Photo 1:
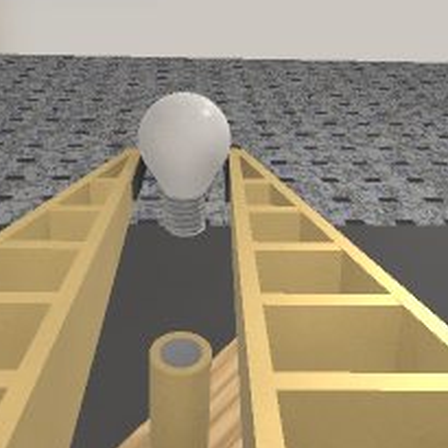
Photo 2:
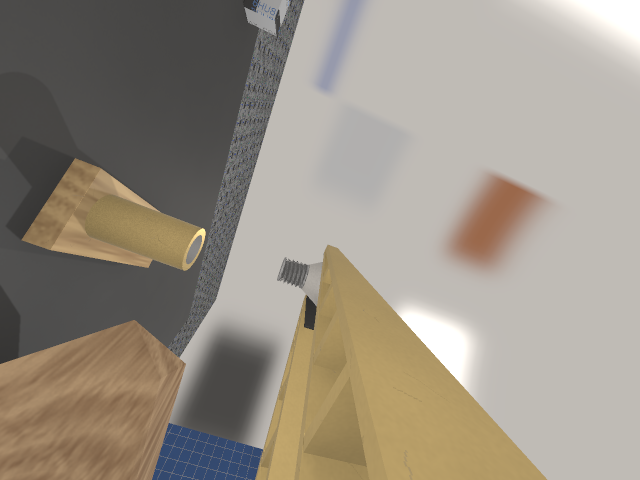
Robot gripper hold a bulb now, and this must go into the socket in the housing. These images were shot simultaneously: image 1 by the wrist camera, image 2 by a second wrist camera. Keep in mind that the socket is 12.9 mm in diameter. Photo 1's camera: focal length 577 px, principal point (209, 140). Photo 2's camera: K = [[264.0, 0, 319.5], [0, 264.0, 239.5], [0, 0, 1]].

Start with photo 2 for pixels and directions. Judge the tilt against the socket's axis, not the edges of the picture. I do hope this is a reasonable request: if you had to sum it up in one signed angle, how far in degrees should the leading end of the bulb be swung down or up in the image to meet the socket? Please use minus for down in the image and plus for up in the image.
+2°
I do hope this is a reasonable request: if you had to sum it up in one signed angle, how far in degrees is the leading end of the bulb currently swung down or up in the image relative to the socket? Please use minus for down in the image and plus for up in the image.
-2°
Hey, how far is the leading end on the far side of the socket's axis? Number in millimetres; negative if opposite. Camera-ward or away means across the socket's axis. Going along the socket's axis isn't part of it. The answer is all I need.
8.7
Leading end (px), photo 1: (185, 227)
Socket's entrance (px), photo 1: (180, 352)
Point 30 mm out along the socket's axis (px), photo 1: (182, 264)
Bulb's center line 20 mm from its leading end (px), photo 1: (184, 162)
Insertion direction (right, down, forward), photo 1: [-0.03, 0.94, 0.35]
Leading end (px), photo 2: (280, 268)
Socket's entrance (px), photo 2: (194, 249)
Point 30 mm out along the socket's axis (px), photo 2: (264, 275)
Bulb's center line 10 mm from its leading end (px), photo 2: (301, 275)
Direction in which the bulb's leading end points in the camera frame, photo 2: [-0.93, -0.33, -0.15]
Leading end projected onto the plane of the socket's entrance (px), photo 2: (205, 240)
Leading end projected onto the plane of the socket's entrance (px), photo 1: (183, 329)
